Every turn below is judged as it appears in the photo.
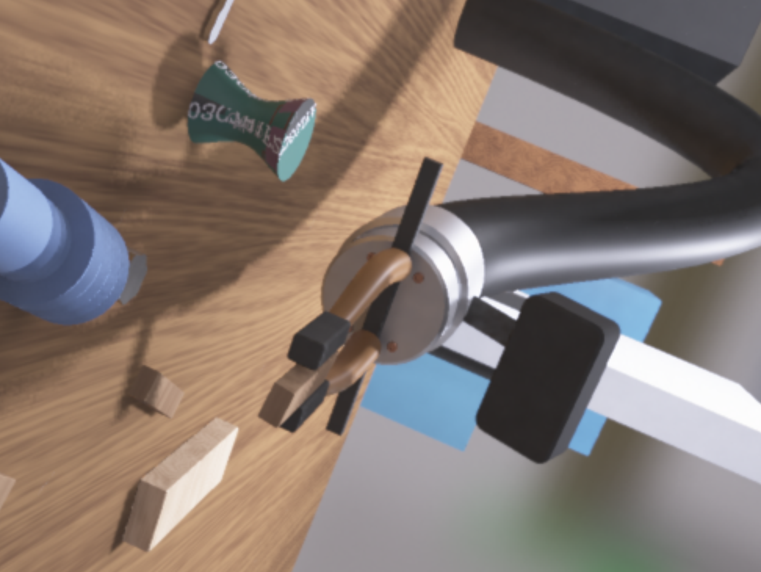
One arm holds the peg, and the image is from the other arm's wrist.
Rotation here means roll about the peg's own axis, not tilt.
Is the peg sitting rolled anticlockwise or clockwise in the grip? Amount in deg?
8° clockwise

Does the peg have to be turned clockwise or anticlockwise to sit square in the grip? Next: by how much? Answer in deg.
8° anticlockwise
